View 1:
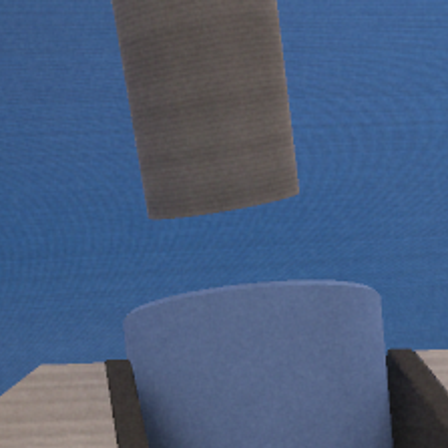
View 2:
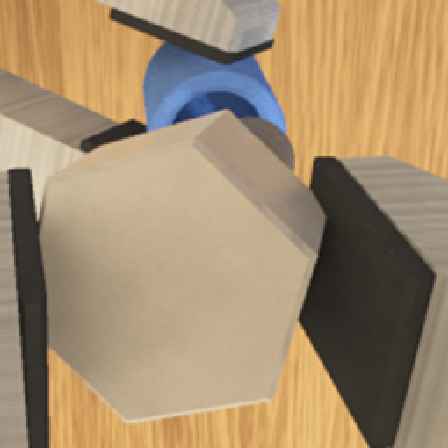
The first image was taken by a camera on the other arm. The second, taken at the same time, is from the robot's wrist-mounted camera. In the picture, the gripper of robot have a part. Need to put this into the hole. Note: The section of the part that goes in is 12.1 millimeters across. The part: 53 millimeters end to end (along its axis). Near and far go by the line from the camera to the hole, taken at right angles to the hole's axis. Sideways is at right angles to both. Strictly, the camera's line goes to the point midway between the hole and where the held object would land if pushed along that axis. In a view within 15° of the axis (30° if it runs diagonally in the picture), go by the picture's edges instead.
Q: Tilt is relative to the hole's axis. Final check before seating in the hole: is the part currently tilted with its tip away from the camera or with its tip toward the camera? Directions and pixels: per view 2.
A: It is tilted with its tip 16° away from the camera.
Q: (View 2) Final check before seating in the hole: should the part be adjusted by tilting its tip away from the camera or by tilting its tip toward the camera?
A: It should be adjusted by tilting its tip 16° toward the camera.
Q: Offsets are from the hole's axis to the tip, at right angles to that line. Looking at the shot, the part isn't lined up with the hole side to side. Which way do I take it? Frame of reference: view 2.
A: Left
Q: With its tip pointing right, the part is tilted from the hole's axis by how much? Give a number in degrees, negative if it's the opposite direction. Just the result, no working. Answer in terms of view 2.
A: 11
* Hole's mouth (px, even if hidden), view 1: [249, 306]
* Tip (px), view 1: [223, 205]
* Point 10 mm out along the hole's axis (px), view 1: [238, 176]
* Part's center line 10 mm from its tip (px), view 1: [204, 71]
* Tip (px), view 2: [249, 162]
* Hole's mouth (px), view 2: [217, 139]
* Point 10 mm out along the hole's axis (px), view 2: [225, 167]
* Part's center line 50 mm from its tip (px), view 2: [165, 281]
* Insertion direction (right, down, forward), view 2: [0.02, -0.48, 0.88]
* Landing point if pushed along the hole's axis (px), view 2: [240, 138]
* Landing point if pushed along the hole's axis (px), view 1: [232, 314]
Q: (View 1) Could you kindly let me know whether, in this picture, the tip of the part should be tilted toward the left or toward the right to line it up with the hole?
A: The tip should be tilted toward the left.
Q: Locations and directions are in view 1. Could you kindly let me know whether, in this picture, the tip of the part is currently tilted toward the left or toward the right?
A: The tip is tilted toward the right.
